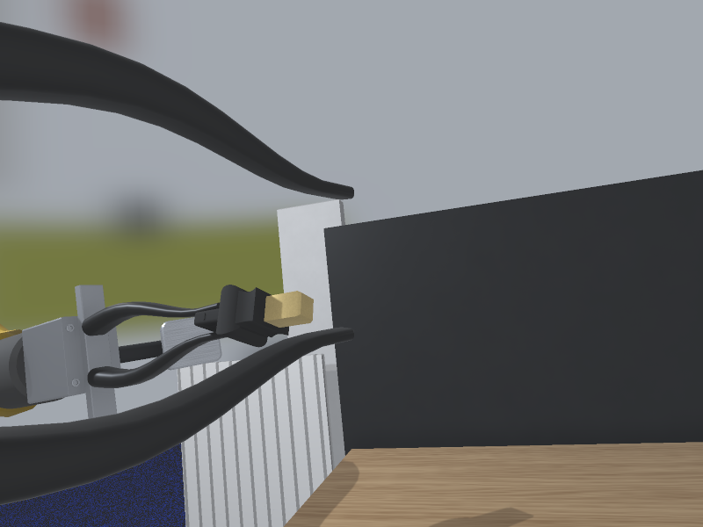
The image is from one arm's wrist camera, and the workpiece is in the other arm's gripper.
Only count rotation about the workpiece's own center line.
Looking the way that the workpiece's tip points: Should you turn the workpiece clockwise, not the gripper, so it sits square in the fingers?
Yes

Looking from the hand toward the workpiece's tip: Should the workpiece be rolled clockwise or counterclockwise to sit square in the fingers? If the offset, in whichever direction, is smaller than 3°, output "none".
Clockwise
